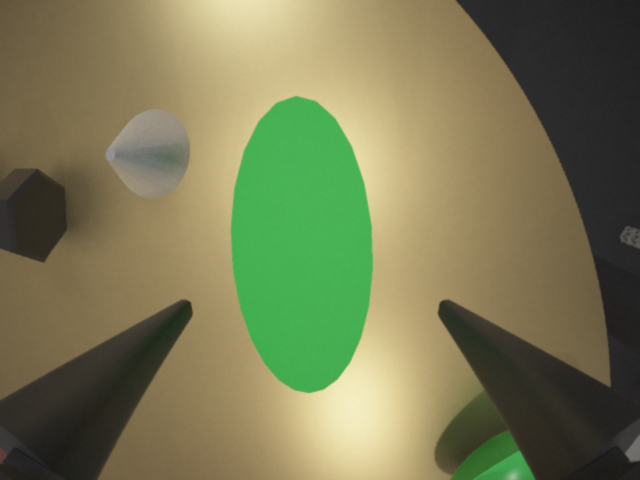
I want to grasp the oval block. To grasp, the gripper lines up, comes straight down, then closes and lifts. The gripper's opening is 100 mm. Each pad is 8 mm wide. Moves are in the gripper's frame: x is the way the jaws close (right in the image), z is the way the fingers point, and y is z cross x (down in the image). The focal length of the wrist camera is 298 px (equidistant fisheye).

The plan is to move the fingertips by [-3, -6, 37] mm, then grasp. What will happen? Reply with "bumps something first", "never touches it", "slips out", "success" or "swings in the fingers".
success

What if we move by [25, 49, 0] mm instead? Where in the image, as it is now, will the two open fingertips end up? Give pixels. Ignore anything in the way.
[262, 400] and [464, 388]

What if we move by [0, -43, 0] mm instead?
[178, 201] and [452, 202]

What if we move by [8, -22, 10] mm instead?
[212, 249] and [454, 249]

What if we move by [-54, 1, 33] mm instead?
[129, 275] and [307, 281]
